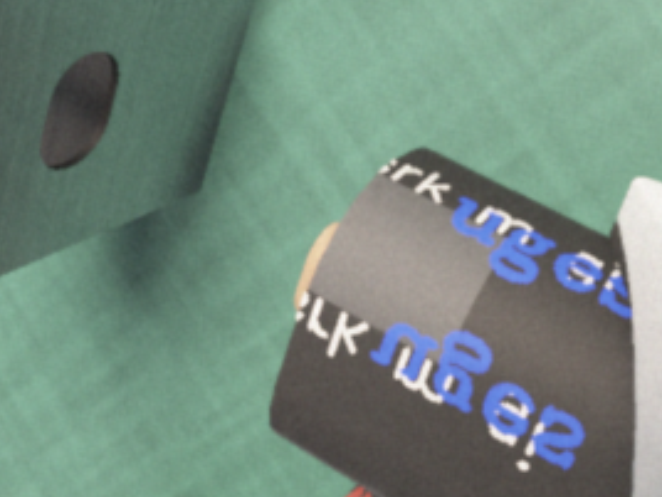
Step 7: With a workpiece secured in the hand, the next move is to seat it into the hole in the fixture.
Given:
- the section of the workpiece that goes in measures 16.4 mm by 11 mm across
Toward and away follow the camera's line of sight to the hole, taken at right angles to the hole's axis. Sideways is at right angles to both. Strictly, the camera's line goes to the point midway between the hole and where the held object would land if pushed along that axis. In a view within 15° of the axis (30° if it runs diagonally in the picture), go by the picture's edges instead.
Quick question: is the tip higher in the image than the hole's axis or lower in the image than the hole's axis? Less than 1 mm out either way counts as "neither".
lower

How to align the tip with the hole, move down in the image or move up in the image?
up

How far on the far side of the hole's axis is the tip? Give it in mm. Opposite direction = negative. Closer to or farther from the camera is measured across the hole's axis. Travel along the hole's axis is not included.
4.0

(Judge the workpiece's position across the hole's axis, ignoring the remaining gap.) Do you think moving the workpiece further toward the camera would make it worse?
No

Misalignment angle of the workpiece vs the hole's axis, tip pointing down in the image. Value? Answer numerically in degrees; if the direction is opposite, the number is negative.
0.0

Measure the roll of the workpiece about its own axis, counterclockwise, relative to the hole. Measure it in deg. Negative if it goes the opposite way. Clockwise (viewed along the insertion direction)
0.0

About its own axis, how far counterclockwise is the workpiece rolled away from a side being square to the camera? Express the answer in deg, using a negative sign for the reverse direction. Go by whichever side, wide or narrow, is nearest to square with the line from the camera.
31.6
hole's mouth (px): (80, 111)
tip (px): (318, 266)
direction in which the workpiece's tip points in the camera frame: [-0.87, -0.40, 0.28]
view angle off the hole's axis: 55.3°
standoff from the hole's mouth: 41.0 mm
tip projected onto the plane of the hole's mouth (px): (84, 136)
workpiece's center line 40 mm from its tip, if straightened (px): (591, 417)
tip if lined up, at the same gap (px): (320, 241)
